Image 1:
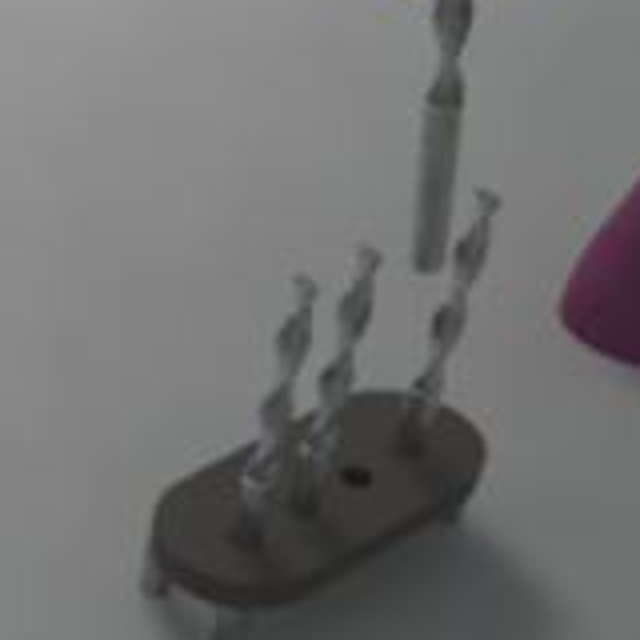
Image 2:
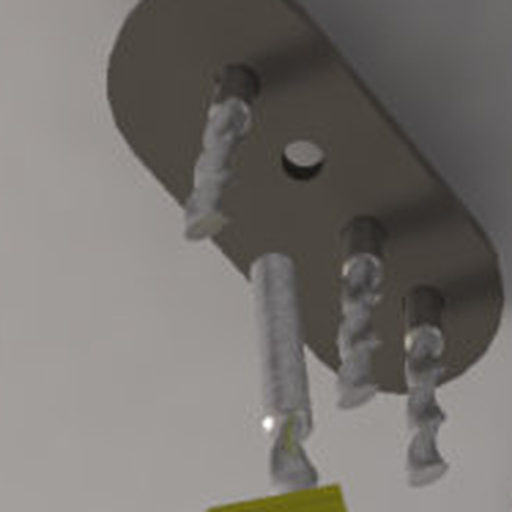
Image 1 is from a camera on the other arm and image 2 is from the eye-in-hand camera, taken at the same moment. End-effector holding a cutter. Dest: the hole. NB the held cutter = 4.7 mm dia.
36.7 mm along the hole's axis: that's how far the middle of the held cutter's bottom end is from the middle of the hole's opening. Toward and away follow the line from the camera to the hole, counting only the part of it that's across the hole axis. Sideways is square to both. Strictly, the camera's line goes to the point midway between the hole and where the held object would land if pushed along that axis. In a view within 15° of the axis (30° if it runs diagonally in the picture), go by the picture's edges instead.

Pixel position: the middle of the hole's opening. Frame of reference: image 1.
(355,476)
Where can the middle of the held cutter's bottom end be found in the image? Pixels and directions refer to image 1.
(427,265)
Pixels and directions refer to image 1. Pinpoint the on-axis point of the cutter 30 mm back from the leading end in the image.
(446,74)
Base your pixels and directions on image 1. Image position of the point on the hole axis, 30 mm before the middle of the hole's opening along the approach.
(404,312)
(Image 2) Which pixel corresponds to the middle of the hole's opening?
(302,161)
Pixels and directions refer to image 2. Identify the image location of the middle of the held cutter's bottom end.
(272,269)
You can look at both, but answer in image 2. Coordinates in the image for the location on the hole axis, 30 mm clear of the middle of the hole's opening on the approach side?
(290,259)
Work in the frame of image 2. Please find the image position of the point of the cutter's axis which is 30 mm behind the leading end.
(291,455)
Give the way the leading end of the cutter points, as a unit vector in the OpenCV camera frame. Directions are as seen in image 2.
[-0.11, -0.69, 0.72]
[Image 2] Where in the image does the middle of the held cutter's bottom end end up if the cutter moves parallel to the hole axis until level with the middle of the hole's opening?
(290,146)
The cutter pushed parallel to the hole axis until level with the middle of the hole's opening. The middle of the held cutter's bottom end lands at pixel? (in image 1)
(365,471)
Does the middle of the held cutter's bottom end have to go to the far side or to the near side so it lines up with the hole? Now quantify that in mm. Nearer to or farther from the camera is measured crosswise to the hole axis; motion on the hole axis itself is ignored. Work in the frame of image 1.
Near side, 2.0 mm
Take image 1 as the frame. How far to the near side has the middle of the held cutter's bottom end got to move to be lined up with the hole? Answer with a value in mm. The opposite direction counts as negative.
2.0
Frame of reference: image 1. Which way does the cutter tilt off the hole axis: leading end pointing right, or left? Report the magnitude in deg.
Right, 9 deg
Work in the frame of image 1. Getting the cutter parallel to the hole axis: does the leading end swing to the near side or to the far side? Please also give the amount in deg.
Near side, 10 deg
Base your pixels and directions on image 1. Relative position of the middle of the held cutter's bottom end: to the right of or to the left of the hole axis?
Right
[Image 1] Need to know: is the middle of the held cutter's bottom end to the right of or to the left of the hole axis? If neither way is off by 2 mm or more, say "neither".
neither
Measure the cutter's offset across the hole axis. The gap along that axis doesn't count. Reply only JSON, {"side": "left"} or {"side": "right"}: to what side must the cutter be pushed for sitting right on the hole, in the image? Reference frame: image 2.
{"side": "right"}
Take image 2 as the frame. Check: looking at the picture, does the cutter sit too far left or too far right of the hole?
Too far left
